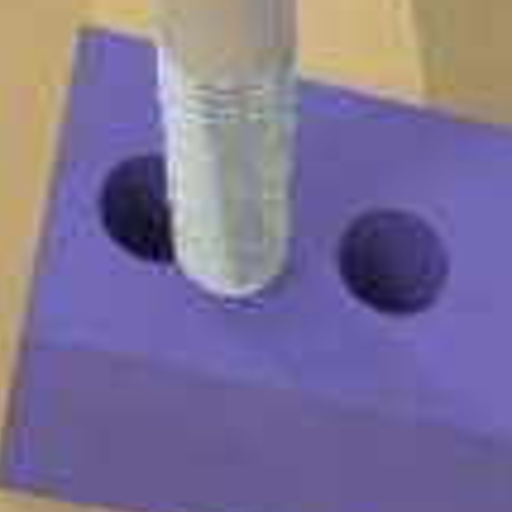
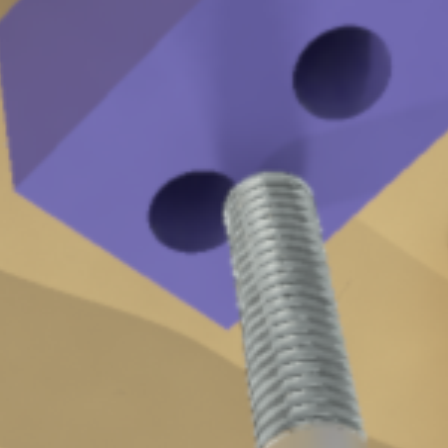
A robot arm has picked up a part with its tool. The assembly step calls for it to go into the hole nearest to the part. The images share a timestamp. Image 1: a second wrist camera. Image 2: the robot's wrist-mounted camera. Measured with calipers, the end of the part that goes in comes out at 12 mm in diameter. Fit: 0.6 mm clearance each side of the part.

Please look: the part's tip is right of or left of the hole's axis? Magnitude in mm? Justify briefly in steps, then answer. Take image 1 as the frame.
Tip at x=231, y=247, hole at x=159, y=208
Gap along the axis ≈ 3.3 mm
Pushed straight in, it lands at x=225, y=261
Its miss has a component of 80.8 px right
Scale that way ≈ 9.38 px/mm
Offset = 80.8 / 9.38 = 8.6 mm
Final answer: 8.6 mm right

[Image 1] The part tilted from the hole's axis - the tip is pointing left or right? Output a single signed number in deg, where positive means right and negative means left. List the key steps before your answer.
Tip at x=231, y=247
30 mm back along its center line: x=227, y=89
If it were straight, that would be at x=294, y=95
The difference has a component of 65.1 px left
At about 11.31 px/mm, that's 65.1 / 11.31 = 5.8 mm
Its back end leans asin(5.8 / 30) = 11° that way, so its tip points right
Final answer: 11

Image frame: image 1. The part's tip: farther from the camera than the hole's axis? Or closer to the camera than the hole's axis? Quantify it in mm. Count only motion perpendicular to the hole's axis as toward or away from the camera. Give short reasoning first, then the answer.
Image 1: tip at x=231, y=247, hole at x=159, y=208
Image 2: tip at x=269, y=203, hole at x=197, y=212
Let g be the gap along the axis, d the offset away from image 1's camera, and s the offset to the right in image 1
s ≈ 8.6 mm
In image 1 it looks -1.5 mm out along the axis: 0.49 g + 0.87 d - 0.04 s = -1.5
In image 2 it looks 1.9 mm out along the axis: 0.57 g - 0.77 d - 0.28 s = 1.9
Solving: g = 3.3 mm, d = -3.2 mm
Final answer: 3.2 mm closer

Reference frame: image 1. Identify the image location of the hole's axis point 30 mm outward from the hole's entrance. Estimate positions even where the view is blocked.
x=208, y=51

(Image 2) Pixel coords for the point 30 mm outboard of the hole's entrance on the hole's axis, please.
x=250, y=358

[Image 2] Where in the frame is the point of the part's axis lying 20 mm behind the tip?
x=289, y=316

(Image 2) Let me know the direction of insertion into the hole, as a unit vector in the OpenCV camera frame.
[-0.28, -0.59, 0.75]

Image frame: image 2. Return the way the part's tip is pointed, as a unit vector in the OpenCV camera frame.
[-0.15, -0.72, 0.67]

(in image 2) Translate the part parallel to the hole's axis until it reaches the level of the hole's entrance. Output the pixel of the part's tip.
x=263, y=190
